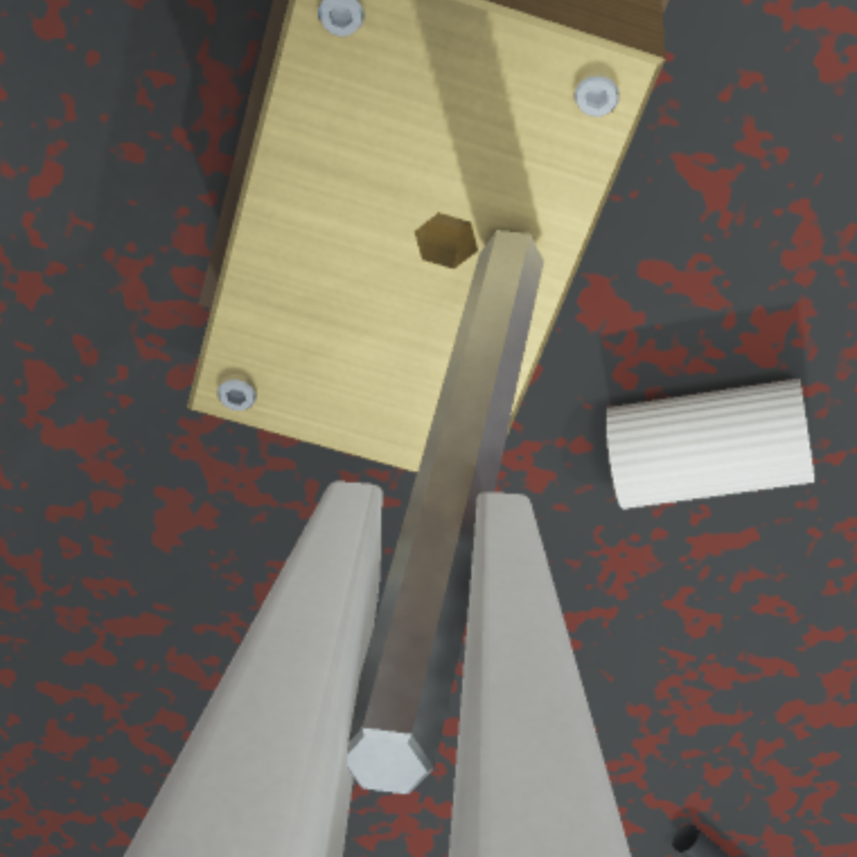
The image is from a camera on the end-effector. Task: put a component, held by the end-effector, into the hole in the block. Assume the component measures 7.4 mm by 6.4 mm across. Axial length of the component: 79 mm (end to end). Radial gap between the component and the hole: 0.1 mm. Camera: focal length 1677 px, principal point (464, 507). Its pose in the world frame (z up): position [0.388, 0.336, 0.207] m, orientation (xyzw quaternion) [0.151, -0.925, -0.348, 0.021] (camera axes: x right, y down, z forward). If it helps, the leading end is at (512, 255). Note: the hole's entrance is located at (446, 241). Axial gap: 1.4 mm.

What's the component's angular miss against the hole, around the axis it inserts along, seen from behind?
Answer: 15 degrees counterclockwise
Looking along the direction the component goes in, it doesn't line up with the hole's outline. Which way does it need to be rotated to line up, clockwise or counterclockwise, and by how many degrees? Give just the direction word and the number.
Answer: clockwise 15
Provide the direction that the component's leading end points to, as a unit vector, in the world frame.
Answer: [-0.09, 0.04, -1.00]
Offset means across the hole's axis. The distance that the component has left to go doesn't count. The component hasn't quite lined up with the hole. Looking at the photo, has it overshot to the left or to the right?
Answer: It has overshot to the right.
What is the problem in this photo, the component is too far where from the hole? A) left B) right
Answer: B
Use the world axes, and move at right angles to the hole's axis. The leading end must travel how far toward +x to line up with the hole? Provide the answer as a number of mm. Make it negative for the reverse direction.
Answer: 7.4
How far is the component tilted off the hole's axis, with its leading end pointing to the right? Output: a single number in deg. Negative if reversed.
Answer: 5
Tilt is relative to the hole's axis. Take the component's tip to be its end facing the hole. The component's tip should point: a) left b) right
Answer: a
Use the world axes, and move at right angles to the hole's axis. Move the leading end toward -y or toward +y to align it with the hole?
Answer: +y
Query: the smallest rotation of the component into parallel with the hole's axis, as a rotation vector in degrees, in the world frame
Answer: [-2, -5, 0]
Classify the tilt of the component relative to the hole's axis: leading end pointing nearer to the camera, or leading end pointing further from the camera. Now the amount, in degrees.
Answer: 3 degrees further
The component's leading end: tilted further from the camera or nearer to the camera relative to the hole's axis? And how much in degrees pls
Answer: 3 degrees further
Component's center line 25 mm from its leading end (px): (482, 375)
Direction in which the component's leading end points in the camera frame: [0.14, -0.60, 0.79]
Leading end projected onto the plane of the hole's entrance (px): (512, 248)
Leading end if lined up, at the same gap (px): (445, 247)
